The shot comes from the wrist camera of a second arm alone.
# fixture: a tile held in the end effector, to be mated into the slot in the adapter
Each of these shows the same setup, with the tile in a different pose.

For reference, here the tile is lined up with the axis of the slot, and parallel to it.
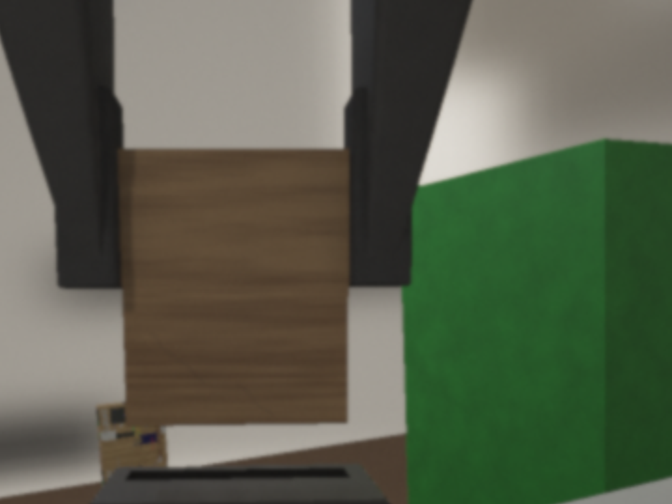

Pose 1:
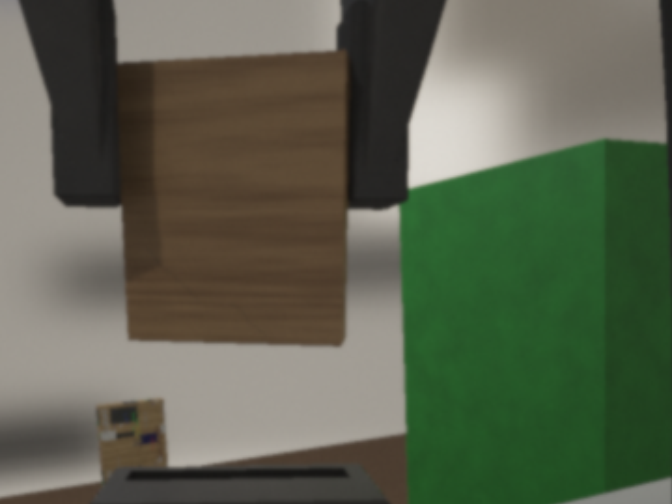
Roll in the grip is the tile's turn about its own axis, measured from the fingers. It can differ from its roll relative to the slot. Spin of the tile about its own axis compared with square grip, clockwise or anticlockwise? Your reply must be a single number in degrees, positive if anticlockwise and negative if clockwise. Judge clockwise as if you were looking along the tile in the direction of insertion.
-20
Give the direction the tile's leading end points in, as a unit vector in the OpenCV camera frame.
[0.01, 0.97, 0.23]
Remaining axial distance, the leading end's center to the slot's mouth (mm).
24.2 mm

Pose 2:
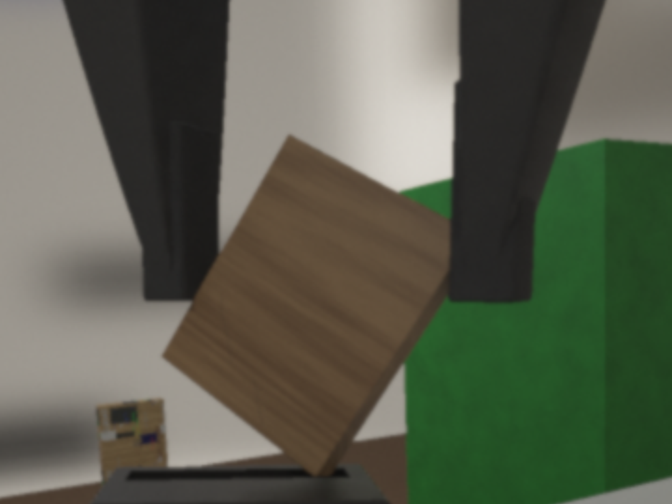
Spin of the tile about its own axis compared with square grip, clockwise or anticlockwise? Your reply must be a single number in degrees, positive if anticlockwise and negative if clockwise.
3
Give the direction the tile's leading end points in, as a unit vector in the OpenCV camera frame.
[-0.51, 0.84, 0.19]
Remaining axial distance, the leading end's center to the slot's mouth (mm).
10.5 mm

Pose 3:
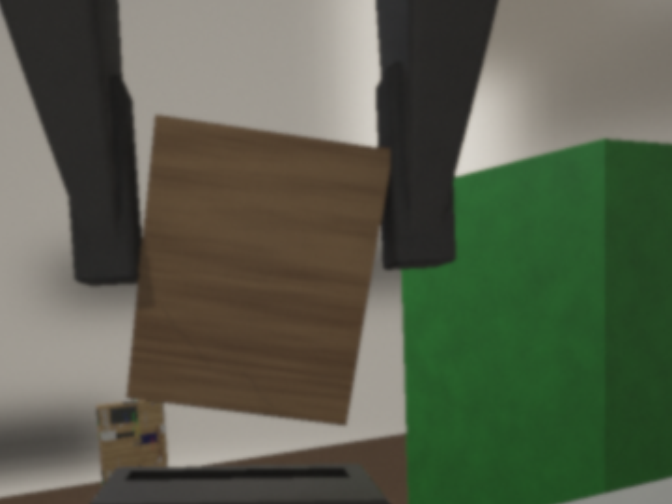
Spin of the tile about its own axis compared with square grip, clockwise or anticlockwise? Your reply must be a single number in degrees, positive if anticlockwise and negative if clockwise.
-1
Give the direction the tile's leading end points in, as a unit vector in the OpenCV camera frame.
[-0.14, 0.97, 0.21]
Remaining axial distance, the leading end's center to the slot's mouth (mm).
12.2 mm

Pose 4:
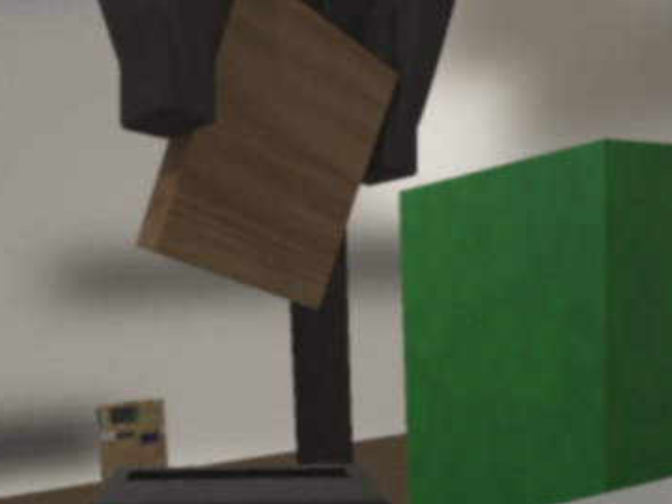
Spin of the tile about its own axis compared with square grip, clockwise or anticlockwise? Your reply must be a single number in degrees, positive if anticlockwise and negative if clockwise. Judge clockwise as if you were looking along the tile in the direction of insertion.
-4
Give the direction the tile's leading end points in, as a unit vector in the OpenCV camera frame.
[-0.32, 0.94, 0.10]
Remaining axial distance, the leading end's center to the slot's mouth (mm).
35.2 mm

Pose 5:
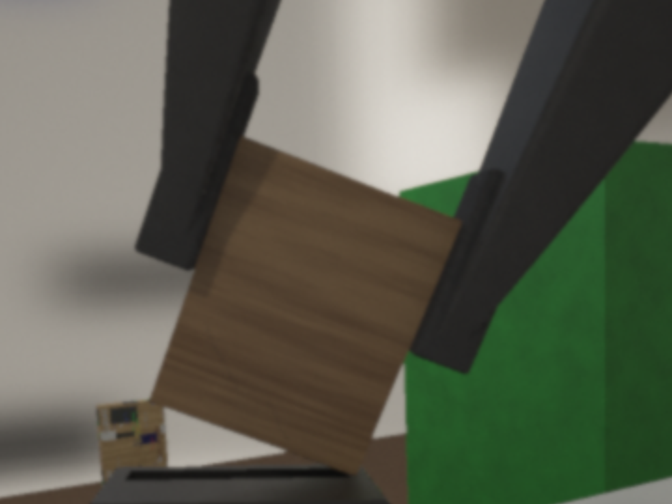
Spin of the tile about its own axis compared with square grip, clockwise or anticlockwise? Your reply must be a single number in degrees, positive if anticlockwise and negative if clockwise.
0
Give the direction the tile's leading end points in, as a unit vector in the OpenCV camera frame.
[-0.35, 0.92, 0.19]
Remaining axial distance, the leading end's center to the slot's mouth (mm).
7.3 mm

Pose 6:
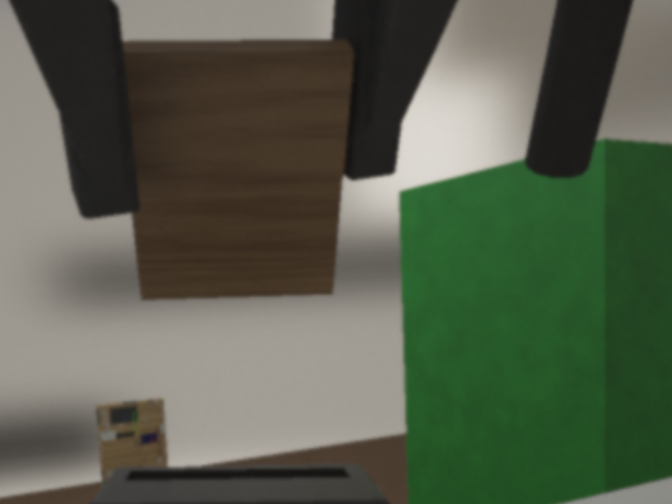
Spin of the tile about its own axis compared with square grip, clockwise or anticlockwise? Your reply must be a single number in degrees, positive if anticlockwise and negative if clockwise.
-15
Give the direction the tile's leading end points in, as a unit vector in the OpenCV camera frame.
[-0.01, 0.77, 0.64]
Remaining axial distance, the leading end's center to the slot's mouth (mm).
33.9 mm

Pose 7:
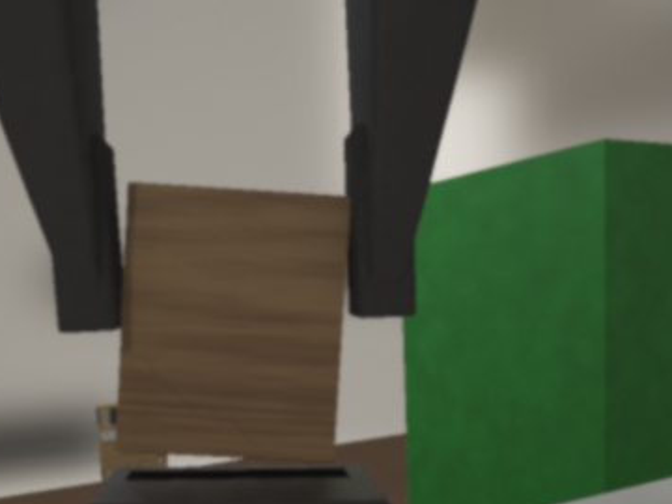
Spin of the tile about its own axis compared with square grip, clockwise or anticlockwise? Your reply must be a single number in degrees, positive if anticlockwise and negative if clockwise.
0
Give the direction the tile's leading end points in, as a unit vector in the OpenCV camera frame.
[-0.06, 1.00, 0.05]
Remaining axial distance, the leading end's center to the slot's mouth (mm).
3.4 mm
